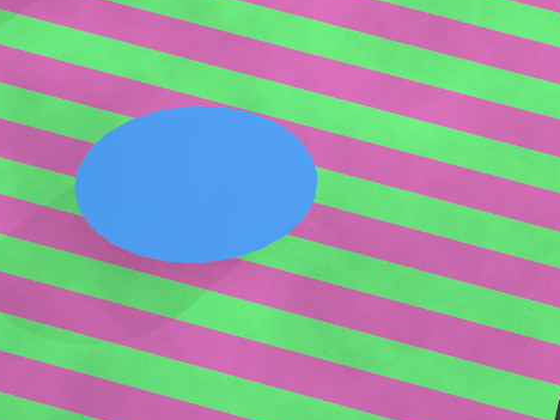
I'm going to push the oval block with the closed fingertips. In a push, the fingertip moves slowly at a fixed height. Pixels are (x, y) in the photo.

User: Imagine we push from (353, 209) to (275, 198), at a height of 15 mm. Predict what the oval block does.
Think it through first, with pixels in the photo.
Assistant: In the photo, it goes mostly left.
The center of mass is at (196, 187).
The push's line passes through the center of mass.
Pushing left, through the center of mass, slides it with almost no turn.
Answer: It slides along with almost no turn.
